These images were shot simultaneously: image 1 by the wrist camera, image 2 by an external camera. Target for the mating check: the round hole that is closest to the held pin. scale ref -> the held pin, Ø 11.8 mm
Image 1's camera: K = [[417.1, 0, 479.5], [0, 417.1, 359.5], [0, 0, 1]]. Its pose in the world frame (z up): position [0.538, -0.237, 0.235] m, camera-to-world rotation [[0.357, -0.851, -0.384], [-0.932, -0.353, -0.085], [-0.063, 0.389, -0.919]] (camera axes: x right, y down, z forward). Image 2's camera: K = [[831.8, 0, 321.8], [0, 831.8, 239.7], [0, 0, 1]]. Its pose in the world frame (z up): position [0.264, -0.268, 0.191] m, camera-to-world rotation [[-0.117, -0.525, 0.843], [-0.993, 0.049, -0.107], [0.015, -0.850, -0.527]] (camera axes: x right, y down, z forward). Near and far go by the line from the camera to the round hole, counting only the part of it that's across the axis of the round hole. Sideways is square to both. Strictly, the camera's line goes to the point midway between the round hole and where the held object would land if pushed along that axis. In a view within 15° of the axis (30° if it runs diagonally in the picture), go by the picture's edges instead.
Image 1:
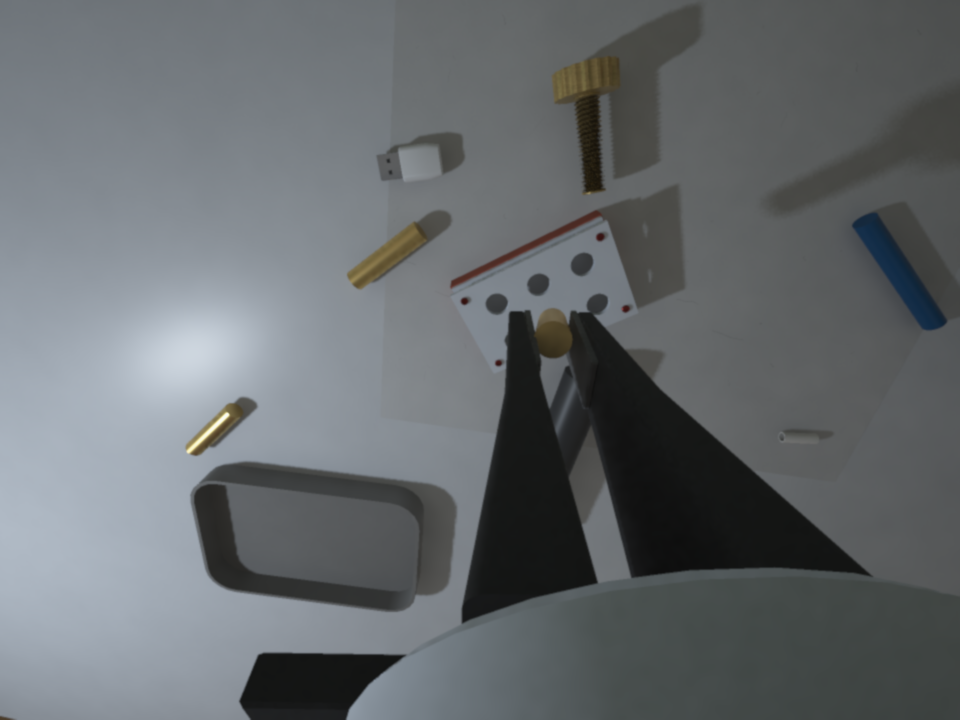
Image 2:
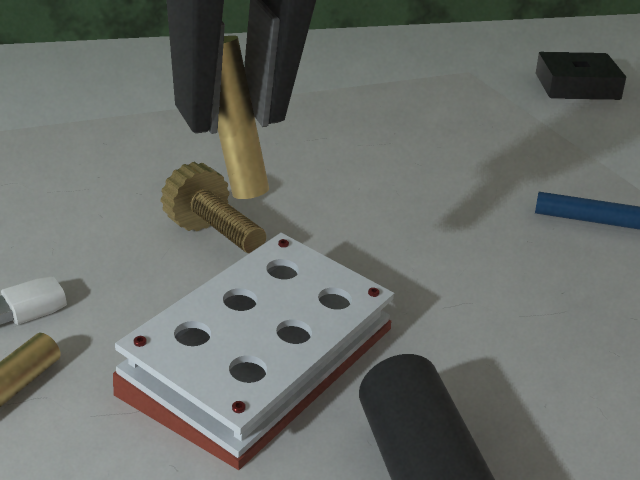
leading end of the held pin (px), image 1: (552, 322)
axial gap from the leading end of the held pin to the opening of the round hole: 44.8 mm
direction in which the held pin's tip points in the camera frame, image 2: [0.16, 0.89, 0.41]
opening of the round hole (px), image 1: (538, 284)
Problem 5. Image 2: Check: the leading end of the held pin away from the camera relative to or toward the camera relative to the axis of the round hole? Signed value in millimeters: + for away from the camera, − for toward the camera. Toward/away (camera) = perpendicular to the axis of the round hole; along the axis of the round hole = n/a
-0.4
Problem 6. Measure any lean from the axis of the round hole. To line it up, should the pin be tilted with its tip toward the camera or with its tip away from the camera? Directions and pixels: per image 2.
Tilt it 12° with its tip away from the camera.
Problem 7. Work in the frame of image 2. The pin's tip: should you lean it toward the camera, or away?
away
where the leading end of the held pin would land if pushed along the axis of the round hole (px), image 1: (539, 286)
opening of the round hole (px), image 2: (240, 299)
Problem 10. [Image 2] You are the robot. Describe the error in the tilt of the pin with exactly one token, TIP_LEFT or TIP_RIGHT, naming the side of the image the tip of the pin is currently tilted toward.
TIP_RIGHT
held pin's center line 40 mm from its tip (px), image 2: (223, 66)
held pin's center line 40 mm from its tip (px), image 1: (552, 336)
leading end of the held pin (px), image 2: (250, 191)
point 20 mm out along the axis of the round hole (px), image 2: (243, 253)
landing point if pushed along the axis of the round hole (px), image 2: (242, 300)
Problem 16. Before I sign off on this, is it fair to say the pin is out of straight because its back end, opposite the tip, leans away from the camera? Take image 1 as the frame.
No
